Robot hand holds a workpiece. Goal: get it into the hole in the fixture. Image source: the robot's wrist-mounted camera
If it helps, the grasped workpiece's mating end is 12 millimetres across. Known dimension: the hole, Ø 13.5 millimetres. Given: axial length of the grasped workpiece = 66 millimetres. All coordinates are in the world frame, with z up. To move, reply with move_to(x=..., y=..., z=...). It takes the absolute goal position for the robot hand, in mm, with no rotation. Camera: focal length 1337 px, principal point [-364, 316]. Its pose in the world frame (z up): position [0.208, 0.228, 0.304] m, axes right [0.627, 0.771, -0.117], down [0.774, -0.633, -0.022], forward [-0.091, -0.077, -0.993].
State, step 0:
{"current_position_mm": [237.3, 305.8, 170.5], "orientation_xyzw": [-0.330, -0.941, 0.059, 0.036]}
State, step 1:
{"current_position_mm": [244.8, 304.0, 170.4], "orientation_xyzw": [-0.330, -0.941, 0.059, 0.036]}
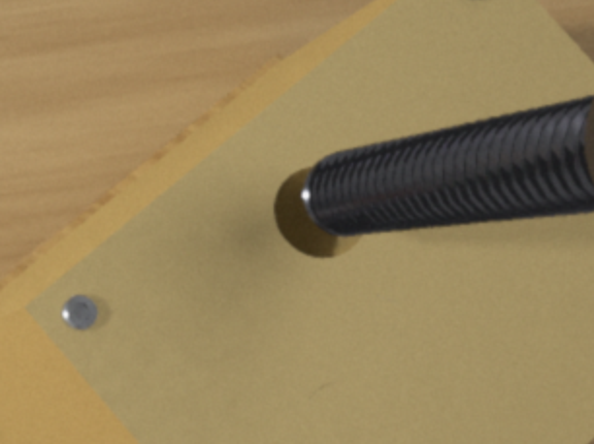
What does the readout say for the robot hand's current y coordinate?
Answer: 304.0
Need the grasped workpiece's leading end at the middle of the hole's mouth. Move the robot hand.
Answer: move_to(x=246.6, y=304.0, z=159.3)
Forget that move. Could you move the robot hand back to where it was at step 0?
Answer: move_to(x=237.3, y=305.8, z=170.5)
